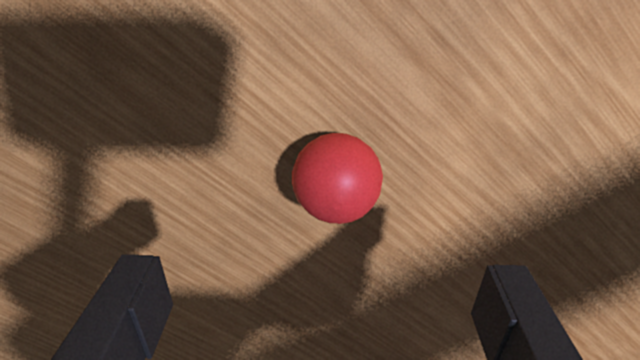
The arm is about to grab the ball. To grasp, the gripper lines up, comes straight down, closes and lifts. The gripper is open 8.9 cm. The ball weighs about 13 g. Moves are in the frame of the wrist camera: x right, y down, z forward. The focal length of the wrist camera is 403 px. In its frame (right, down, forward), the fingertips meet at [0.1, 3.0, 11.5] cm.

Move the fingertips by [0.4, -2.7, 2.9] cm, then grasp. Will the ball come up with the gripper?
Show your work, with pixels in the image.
Open fingertips: [207, 185] and [456, 192]
Their height above the table: 2.9 cm
Way in: clear.
The fingers overlap it by 0.6 cm from their tips.
They meet a corner or a slope.
That's too steep for friction to hold.
Answer: No.

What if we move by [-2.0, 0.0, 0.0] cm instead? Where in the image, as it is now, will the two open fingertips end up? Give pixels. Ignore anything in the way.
[98, 280] and [408, 289]

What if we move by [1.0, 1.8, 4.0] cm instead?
[232, 301] and [462, 308]
